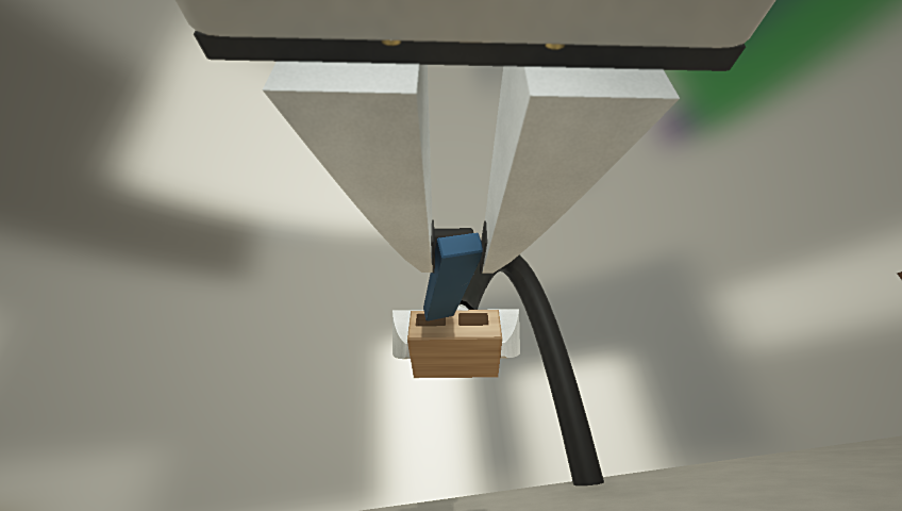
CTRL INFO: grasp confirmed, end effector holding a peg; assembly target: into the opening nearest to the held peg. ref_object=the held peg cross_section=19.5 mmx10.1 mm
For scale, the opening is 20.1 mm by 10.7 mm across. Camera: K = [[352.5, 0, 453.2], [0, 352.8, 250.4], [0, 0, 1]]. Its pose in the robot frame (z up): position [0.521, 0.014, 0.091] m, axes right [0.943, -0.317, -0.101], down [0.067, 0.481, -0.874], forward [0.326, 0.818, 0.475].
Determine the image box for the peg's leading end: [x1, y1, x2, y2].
[424, 303, 453, 320]

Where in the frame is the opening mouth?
(430, 319)

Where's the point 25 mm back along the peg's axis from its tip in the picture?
(442, 298)

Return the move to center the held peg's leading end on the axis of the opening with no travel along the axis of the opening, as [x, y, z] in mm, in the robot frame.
[-5.7, 0.7, -2.6]

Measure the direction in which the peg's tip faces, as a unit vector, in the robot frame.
[0.18, 0.98, 0.02]

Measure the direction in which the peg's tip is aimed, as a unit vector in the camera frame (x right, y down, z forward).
[-0.14, 0.47, 0.87]

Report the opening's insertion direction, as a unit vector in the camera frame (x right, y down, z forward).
[0.02, 0.77, 0.64]

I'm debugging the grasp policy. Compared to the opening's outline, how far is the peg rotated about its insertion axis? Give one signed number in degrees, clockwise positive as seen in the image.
-15°

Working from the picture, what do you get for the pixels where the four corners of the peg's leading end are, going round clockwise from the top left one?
(424, 308), (450, 303), (453, 315), (426, 320)

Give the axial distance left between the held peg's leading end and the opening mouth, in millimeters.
4.2

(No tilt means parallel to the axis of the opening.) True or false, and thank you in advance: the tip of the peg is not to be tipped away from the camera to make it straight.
True

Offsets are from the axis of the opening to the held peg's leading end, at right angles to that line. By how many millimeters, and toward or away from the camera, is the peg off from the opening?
2.7 mm away from the camera.

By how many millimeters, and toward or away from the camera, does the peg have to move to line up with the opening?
2.7 mm toward the camera.

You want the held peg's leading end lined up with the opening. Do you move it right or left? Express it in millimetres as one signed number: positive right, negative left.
-5.7

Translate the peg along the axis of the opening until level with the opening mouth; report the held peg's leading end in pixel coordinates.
(438, 315)

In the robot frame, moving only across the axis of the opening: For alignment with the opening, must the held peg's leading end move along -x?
Yes

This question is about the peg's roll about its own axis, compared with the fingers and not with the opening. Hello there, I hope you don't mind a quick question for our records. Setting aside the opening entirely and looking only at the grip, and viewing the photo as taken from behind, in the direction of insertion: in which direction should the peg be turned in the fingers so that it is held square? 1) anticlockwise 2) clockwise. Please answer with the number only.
2

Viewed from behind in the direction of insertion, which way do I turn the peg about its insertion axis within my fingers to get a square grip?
Clockwise

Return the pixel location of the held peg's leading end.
(438, 311)

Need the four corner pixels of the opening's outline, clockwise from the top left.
(416, 313), (445, 313), (445, 325), (415, 326)

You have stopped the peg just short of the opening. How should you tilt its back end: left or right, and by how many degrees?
Left, 7°

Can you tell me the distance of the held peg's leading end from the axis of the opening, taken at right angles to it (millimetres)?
6.3
